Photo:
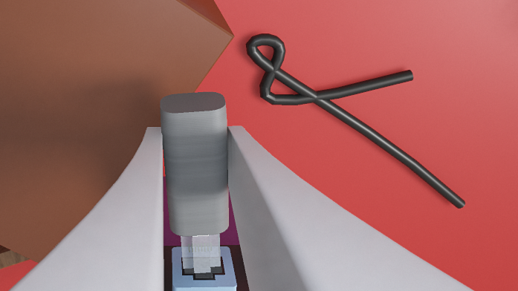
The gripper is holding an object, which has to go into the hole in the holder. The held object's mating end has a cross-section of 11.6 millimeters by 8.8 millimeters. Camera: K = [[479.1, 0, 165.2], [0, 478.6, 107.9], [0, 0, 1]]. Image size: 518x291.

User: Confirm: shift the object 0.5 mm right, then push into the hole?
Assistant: Not yet. Tilt the object's tail end 3° right and 4° to the far side, pivoting on its tip. Then make that move, and slide it straight in.
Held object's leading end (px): (201, 260)
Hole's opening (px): (202, 265)
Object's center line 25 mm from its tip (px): (197, 196)
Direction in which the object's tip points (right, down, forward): [0.07, 0.89, 0.44]
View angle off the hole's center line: 49°
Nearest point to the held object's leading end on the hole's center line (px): (202, 259)
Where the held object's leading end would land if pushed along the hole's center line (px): (200, 266)
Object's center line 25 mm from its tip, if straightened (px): (202, 192)
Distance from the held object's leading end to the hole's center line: 0.7 mm
